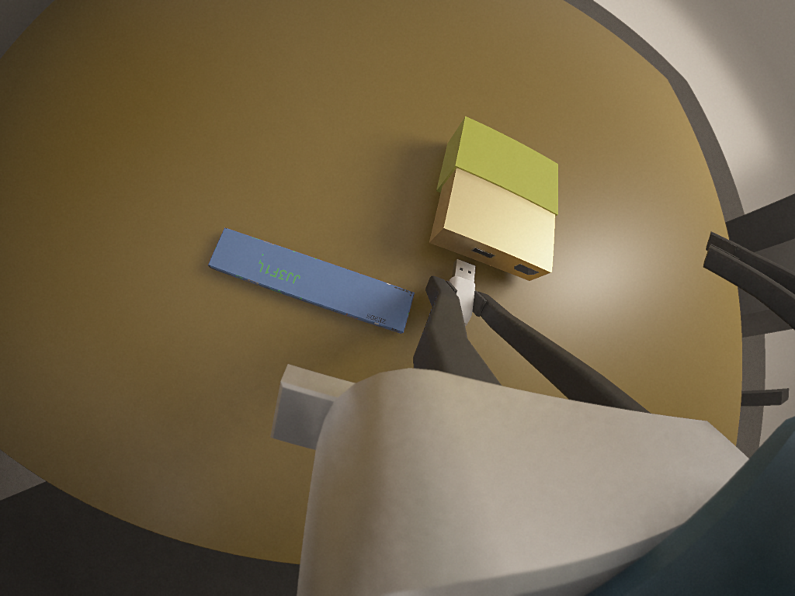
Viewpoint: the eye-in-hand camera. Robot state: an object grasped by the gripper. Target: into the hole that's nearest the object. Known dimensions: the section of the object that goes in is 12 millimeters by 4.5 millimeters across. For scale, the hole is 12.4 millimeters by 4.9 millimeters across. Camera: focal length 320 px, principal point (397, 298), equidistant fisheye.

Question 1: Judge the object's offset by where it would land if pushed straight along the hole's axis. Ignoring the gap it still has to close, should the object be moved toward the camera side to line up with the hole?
Yes
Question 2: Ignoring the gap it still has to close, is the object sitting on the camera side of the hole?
No
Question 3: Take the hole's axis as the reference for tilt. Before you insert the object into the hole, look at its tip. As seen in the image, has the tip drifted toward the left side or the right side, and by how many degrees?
The left side, 4.0 degrees
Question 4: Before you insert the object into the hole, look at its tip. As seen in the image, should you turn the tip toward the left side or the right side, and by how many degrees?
The right side, 4.0 degrees
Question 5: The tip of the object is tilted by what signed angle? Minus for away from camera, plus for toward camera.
-11.2°
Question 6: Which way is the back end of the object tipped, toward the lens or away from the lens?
Toward the lens
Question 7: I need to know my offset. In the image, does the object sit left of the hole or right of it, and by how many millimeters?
Left of it, 9.4 mm
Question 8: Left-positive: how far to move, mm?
-9.4 mm
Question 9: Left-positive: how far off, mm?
9.4 mm
